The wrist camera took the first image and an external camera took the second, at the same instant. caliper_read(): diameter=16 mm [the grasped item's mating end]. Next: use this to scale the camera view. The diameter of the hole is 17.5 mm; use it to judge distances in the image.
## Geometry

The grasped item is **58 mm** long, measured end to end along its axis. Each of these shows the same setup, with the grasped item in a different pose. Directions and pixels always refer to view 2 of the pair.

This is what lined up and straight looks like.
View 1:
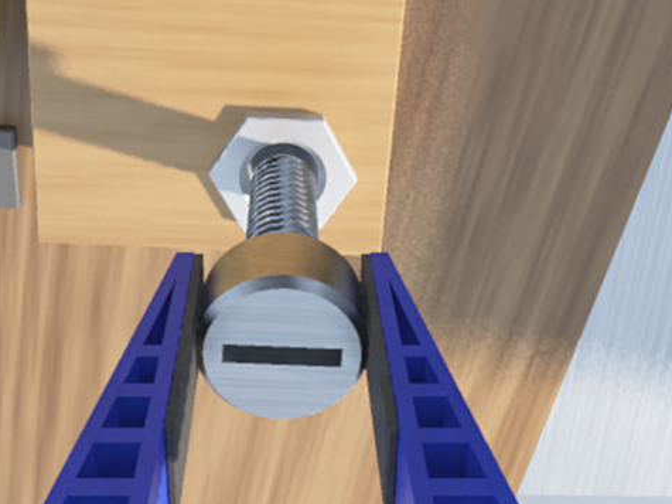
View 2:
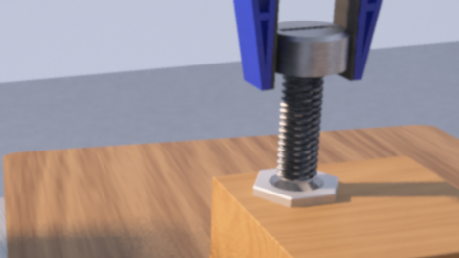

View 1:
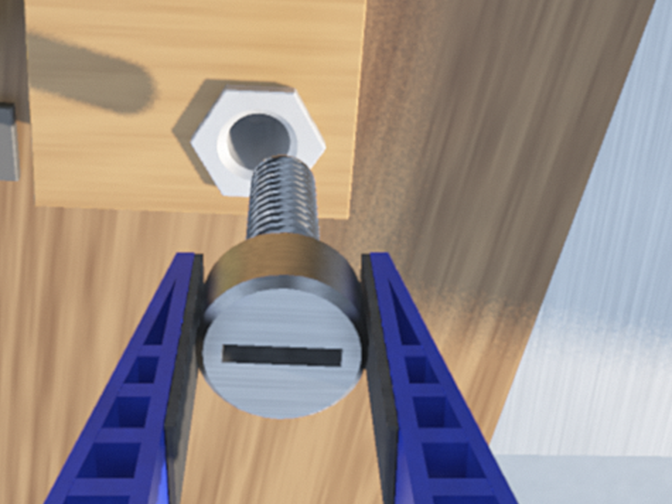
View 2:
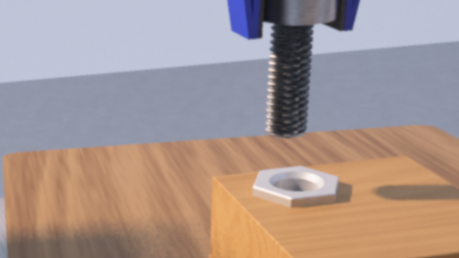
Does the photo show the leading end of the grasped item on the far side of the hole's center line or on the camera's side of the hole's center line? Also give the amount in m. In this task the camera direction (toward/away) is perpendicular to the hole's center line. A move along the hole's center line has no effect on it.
0.004 m to the camera's side
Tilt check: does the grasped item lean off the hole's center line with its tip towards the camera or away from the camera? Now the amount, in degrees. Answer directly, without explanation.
0°
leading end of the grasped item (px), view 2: [285, 132]
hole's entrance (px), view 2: [296, 181]
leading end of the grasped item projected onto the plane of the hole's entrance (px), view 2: [282, 184]

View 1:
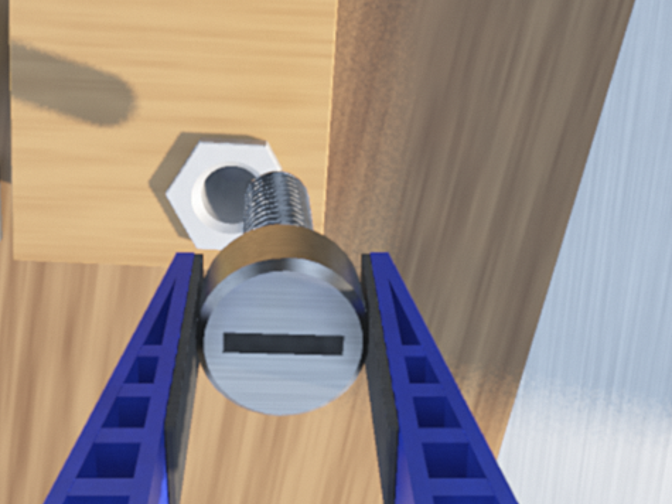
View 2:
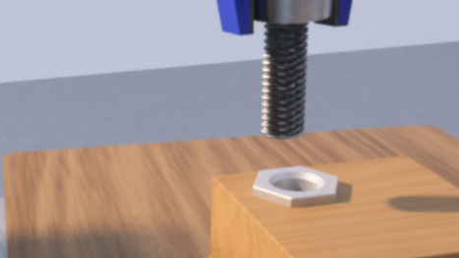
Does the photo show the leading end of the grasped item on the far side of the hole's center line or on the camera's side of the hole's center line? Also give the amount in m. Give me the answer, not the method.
0.016 m to the camera's side
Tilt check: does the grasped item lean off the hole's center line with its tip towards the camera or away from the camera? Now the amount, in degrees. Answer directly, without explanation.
1° away
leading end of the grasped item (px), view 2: [282, 133]
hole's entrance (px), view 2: [296, 181]
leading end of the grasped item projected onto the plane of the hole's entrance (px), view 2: [278, 195]
